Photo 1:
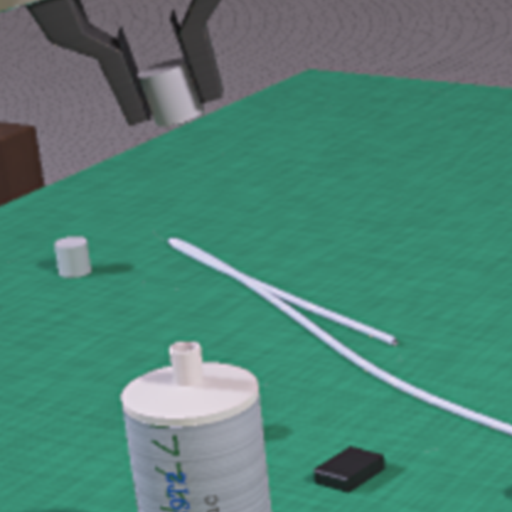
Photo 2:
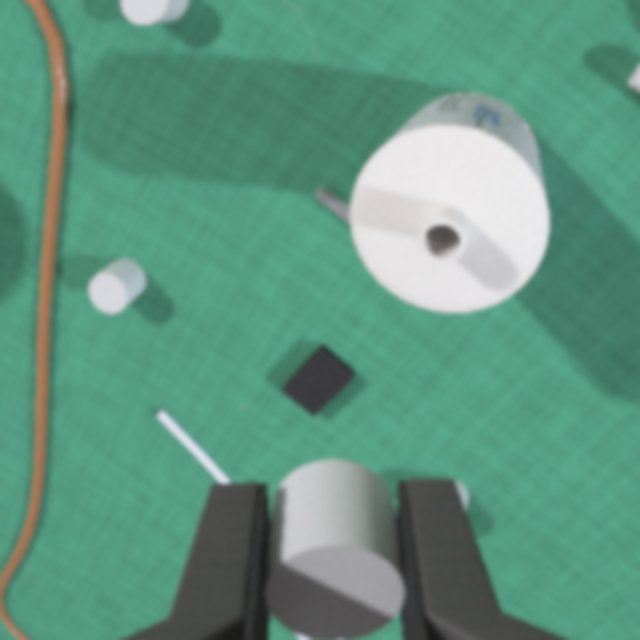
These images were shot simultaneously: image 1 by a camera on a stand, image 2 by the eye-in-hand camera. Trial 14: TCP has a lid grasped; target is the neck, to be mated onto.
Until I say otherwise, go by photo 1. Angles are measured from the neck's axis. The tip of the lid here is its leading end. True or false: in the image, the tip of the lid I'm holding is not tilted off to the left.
True
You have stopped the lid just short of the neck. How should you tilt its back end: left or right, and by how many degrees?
Right, 13.5°
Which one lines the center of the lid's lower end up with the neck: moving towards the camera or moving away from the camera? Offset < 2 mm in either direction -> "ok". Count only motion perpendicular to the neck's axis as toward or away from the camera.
Towards
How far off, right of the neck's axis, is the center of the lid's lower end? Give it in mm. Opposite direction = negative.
7.8
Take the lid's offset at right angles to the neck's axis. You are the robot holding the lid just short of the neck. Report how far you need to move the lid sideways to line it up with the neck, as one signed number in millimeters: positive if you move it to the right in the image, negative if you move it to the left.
-7.8 mm
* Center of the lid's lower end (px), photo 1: (180, 117)
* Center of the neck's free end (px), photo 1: (184, 347)
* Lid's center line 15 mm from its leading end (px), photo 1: (164, 73)
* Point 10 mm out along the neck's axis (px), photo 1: (181, 319)
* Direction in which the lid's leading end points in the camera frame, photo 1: [0.26, 0.85, 0.46]
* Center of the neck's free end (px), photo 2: (442, 241)
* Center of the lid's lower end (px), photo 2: (333, 508)
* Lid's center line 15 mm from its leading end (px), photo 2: (334, 585)
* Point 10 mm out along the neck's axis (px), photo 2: (437, 255)
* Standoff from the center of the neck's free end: 74.2 mm
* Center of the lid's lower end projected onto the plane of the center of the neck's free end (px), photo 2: (408, 304)
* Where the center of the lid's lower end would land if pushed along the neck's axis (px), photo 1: (205, 328)
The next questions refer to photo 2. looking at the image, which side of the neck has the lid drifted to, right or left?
left
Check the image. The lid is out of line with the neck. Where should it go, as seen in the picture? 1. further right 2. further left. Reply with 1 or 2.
1
